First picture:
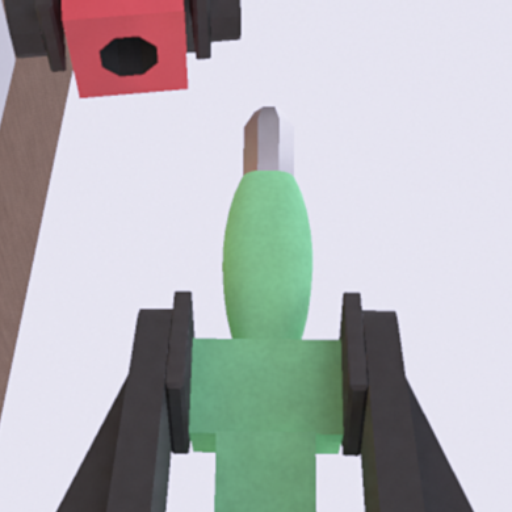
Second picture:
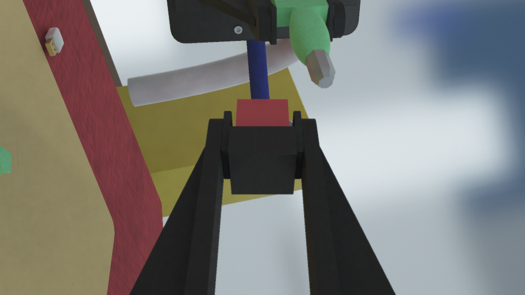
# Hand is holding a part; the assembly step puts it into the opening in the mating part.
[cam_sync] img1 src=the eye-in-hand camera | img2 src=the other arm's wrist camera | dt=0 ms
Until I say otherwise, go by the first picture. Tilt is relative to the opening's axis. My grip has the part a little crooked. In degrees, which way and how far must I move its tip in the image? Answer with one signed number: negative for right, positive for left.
7.5°

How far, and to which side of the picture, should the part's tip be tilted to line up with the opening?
7.5° to the left

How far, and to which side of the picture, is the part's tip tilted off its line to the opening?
7.5° to the right

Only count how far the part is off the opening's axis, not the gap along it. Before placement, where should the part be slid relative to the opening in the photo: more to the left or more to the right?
It should be slid more to the left.

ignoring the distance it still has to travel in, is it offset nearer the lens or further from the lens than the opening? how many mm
further from the lens, 13.4 mm

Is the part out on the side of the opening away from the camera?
Yes

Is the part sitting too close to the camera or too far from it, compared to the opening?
Too far
